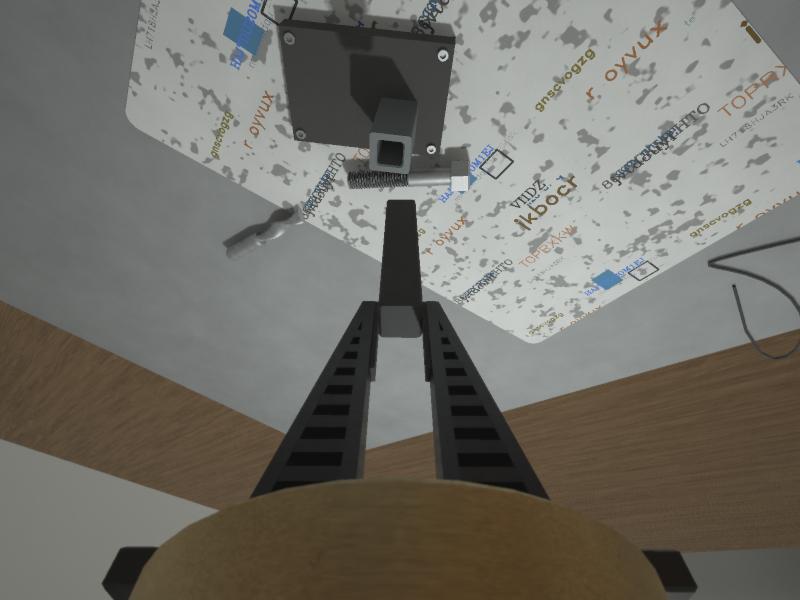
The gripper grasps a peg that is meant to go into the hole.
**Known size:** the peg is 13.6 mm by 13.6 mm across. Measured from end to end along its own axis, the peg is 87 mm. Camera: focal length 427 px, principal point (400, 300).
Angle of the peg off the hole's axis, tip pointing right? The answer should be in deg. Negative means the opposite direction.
-3
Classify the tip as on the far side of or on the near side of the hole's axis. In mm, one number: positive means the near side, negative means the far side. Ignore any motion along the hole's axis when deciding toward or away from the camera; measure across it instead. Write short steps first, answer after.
Tip at (401, 212), hole at (389, 153)
Gap along the axis ≈ 41.8 mm
Pushed straight in, it lands at (409, 164)
Its miss has a component of 6.2 px to the far side
Scale that way ≈ 1.68 px/mm
Offset = 6.2 / 1.68 = 3.7 mm
So: -3.7
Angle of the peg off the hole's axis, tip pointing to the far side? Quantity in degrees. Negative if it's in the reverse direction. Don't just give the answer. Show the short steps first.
Tip at (401, 212)
50 mm back along its center line: (400, 263)
If it were straight, that would be at (387, 289)
The difference has a component of 24.3 px to the near side
At about 1.79 px/mm, that's 24.3 / 1.79 = 13.6 mm
Its tail end leans asin(13.6 / 50) = 16° that way, so its tip points to the far side
So: 16
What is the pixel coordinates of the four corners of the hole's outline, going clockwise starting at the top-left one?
(377, 140), (403, 143), (401, 167), (376, 164)
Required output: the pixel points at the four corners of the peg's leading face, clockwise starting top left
(388, 200), (413, 200), (413, 224), (388, 224)
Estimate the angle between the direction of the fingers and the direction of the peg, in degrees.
0 deg
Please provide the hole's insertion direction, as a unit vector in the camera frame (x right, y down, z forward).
[0.11, -0.75, 0.66]
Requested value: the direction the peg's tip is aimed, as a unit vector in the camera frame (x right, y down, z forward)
[0.00, -0.56, 0.83]
